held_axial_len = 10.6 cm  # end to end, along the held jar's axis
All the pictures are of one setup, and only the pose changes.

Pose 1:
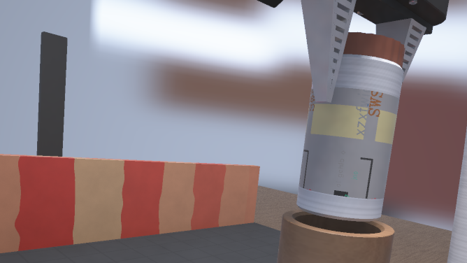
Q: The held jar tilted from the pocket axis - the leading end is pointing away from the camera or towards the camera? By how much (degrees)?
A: 0°
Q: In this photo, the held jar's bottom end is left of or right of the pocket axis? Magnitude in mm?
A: Left, 0.8 mm
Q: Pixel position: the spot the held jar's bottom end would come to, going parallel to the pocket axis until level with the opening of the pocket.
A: (336, 221)
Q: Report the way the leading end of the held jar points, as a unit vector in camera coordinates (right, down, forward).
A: [-0.13, 0.98, 0.12]

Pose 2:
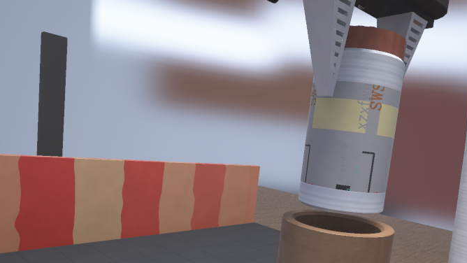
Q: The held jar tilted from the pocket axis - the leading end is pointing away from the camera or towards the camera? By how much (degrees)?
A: 0°
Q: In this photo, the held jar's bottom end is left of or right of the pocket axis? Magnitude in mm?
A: 0.0 mm
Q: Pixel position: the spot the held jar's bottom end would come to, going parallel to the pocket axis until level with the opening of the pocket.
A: (337, 221)
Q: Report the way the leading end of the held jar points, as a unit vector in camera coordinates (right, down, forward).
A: [-0.12, 0.99, 0.12]
